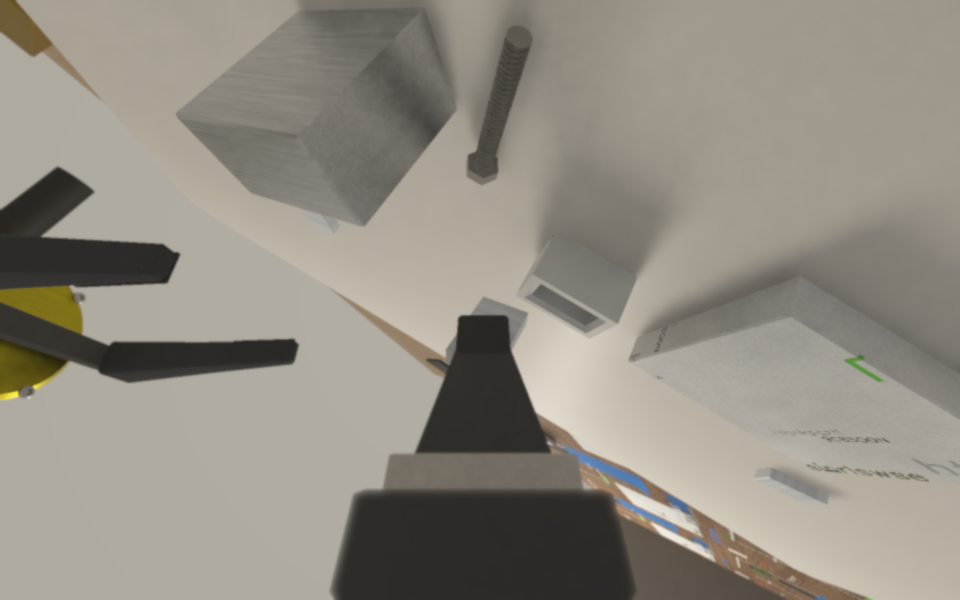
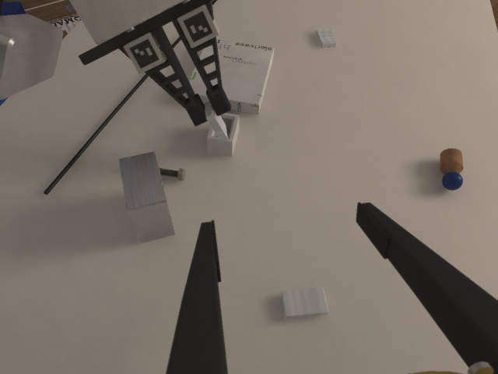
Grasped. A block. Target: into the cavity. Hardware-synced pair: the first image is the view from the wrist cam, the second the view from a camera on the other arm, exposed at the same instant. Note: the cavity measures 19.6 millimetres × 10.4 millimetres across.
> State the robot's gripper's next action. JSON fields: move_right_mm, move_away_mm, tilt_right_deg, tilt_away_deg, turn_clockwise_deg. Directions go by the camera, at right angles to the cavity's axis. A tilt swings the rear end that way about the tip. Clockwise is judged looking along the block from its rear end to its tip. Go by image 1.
{"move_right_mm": 15.0, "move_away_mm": -1.3, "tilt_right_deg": 1, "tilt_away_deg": 22, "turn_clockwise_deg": 18}

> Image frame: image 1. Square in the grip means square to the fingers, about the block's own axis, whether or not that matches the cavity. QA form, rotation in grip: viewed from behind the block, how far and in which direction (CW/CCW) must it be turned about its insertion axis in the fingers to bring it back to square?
5° CCW

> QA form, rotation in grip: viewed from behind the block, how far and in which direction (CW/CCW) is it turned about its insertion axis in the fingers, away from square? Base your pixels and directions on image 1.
5° CW
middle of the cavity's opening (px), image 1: (563, 309)
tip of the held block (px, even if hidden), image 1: (505, 309)
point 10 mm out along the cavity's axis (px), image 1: (549, 337)
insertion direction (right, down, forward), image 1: [0.47, -0.80, 0.36]
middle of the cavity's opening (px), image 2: (223, 126)
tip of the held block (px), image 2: (223, 133)
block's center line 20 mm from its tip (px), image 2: (211, 113)
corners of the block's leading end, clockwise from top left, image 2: (220, 128), (225, 126), (227, 139), (221, 141)
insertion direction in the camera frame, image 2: [-0.04, 0.58, 0.82]
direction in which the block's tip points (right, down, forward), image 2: [0.35, 0.54, 0.76]
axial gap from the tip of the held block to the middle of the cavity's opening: 0.008 m
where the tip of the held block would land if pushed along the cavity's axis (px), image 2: (223, 141)
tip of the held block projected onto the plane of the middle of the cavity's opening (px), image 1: (517, 287)
